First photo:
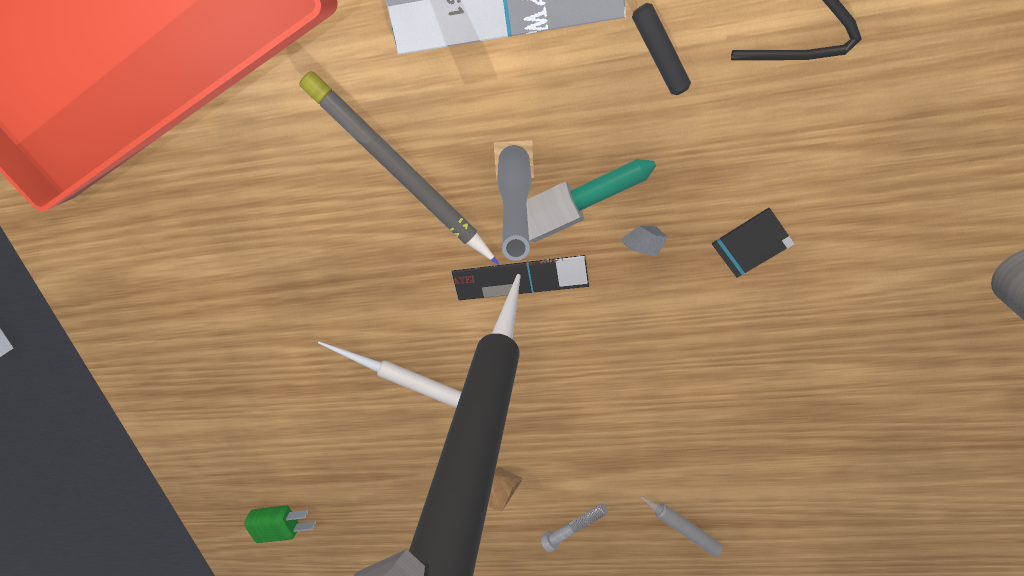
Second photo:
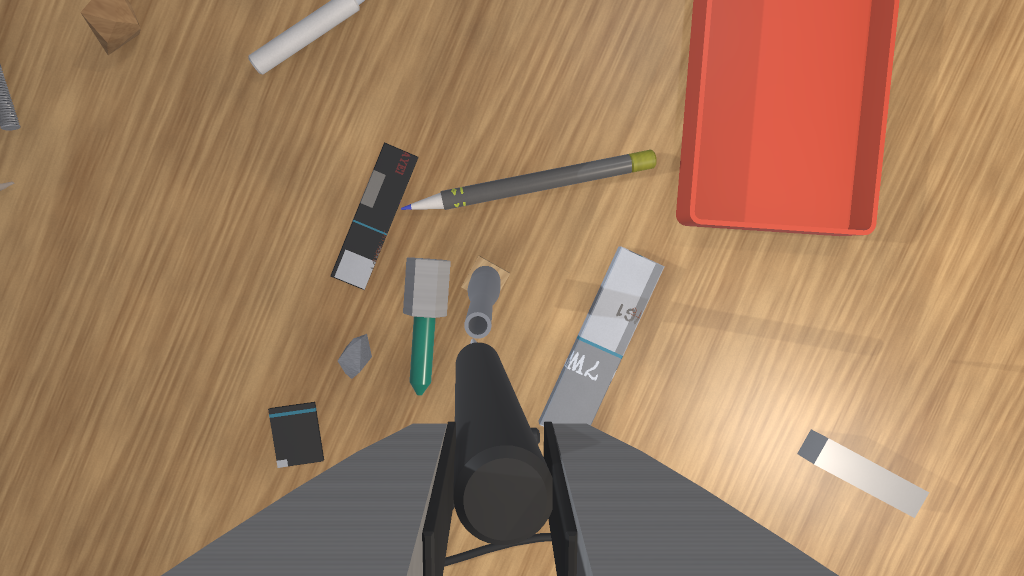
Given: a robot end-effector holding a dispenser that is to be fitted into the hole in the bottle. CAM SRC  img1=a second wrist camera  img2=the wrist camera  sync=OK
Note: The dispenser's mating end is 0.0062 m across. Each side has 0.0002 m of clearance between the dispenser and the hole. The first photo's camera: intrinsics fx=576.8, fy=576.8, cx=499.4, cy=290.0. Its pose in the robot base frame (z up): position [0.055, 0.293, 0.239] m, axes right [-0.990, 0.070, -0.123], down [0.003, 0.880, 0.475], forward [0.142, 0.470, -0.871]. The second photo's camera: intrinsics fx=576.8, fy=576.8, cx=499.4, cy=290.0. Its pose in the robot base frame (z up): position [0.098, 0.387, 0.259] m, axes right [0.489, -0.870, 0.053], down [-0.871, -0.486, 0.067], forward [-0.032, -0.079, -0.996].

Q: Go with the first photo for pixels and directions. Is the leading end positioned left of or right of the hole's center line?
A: Right
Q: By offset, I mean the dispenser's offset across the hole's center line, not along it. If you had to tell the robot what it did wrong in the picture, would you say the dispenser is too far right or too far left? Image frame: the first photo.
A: I'd say it's too far right.
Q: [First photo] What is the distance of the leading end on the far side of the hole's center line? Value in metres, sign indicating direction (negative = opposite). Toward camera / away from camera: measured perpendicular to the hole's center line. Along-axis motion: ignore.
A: 0.000
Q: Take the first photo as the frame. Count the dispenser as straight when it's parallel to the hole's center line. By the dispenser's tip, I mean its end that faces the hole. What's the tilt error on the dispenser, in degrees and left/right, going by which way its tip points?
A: 8° right
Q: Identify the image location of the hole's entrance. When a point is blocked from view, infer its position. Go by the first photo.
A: (515, 248)
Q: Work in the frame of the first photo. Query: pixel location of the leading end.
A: (518, 275)
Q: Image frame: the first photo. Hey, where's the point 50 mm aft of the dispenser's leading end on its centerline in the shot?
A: (492, 372)
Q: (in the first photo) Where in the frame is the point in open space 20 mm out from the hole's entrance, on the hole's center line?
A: (516, 274)
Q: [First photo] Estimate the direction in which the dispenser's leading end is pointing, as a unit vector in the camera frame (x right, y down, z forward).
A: [0.15, -0.47, 0.87]
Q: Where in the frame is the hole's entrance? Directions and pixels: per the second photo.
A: (477, 325)
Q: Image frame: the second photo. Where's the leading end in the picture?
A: (473, 340)
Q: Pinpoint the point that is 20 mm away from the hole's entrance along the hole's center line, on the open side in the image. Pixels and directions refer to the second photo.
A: (475, 339)
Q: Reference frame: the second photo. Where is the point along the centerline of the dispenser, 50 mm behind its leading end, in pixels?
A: (479, 371)
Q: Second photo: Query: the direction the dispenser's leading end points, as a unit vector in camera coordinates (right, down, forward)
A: [-0.07, -0.05, 1.00]
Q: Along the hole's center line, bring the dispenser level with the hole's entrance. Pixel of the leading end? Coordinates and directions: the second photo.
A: (475, 326)
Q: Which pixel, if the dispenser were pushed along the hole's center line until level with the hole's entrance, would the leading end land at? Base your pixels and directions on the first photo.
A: (517, 249)
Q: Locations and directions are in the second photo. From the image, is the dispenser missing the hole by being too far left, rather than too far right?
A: Yes
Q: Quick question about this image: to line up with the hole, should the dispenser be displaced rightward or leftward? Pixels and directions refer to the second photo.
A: It should be displaced rightward.
